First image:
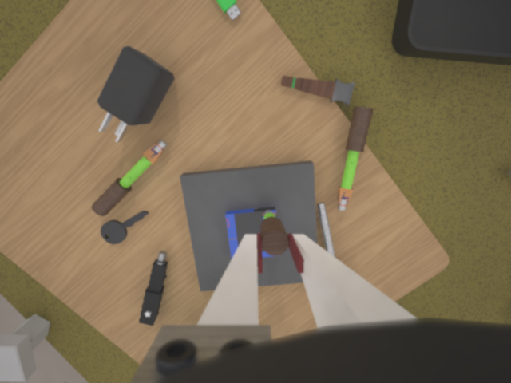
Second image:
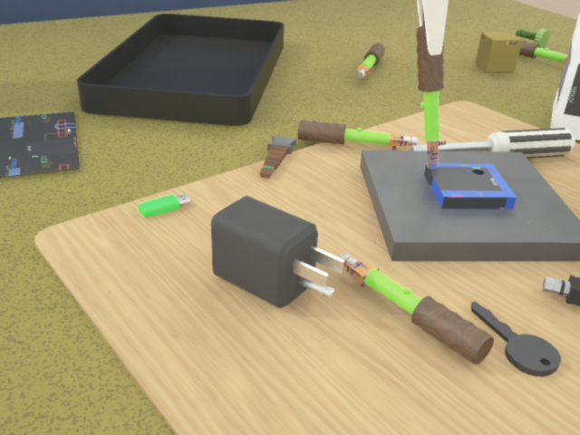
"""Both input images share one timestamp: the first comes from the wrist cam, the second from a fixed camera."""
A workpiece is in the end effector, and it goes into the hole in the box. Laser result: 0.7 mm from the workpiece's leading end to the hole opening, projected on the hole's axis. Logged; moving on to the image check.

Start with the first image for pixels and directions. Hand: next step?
Swing the workpiece's rear end 10 degrees farther from the camera, pivoting on its tip. Shift the workpiece 4.7 mm left and 25.8 mm farther from the camera. Then push it straight in.
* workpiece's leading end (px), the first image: [268, 213]
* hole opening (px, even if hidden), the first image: [265, 243]
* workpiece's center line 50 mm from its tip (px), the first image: [272, 228]
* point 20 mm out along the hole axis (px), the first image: [266, 256]
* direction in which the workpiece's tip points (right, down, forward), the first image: [0.01, -0.10, 1.00]
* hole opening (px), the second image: [478, 172]
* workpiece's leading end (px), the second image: [432, 166]
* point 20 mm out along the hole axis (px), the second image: [485, 140]
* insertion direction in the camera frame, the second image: [-0.04, 0.84, 0.54]
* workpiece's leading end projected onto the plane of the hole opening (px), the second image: [432, 167]
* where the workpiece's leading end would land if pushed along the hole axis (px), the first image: [268, 213]
